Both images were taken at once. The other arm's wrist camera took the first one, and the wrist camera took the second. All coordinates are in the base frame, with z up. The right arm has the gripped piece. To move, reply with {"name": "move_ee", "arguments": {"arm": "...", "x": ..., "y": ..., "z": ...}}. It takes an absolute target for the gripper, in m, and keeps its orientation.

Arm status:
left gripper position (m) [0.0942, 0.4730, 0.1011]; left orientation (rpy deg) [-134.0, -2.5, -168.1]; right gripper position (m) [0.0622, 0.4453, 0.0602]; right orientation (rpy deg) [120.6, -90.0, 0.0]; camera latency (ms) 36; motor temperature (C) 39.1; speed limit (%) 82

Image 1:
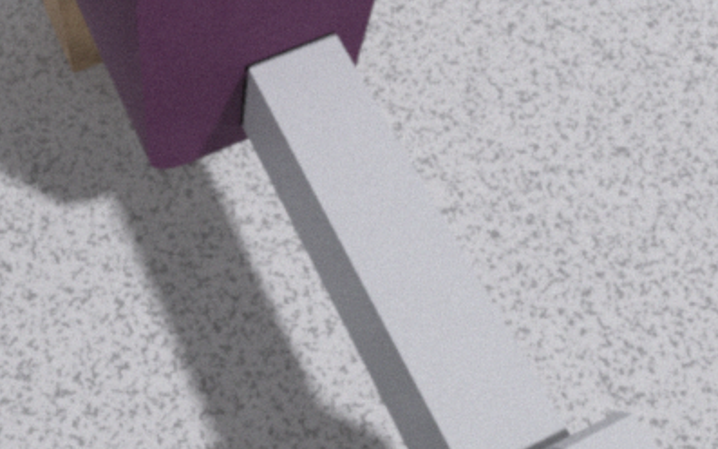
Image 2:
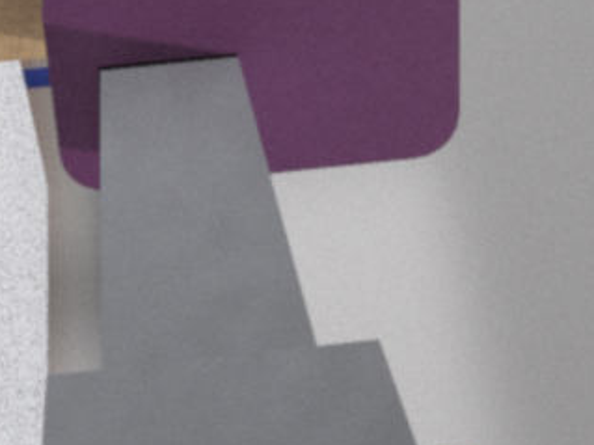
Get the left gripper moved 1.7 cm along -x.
{"name": "move_ee", "arguments": {"arm": "left", "x": 0.0772, "y": 0.4730, "z": 0.1011}}
